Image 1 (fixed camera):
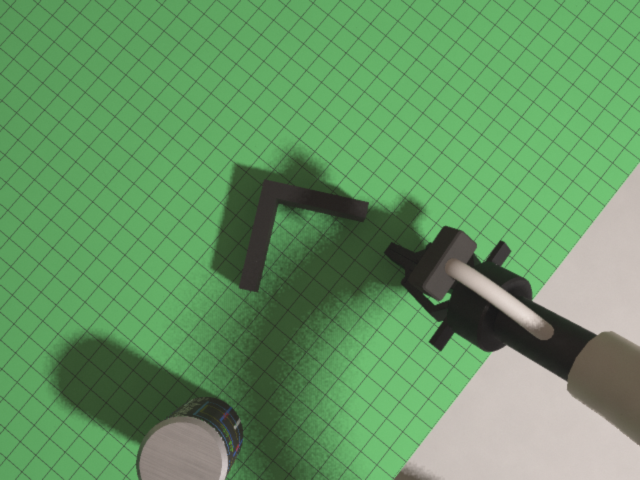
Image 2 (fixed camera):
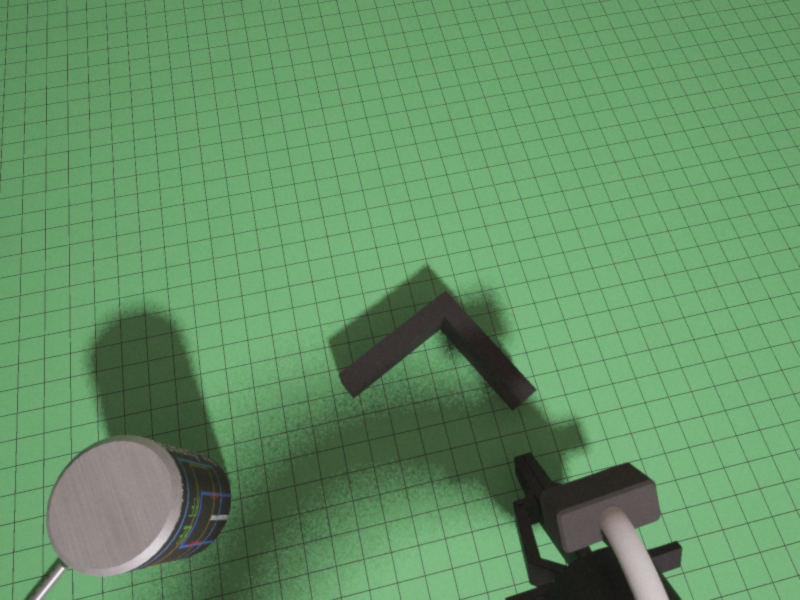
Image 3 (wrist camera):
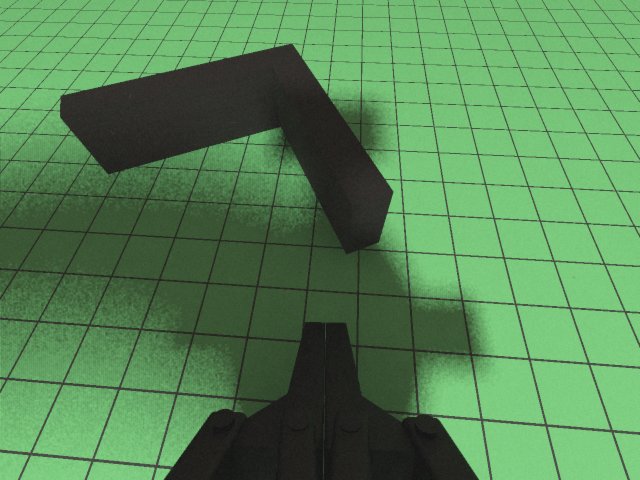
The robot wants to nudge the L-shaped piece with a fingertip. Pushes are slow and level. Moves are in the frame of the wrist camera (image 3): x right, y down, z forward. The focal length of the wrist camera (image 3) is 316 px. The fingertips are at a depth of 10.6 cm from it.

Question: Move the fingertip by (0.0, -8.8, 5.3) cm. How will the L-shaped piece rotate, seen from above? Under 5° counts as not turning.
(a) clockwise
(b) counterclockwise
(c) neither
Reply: b

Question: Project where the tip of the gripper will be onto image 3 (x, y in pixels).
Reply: (323, 137)

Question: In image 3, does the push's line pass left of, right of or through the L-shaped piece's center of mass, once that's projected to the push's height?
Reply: Right of it

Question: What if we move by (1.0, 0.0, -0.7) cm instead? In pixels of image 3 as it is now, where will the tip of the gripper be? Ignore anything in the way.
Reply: (356, 354)

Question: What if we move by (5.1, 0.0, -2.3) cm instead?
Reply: (519, 377)
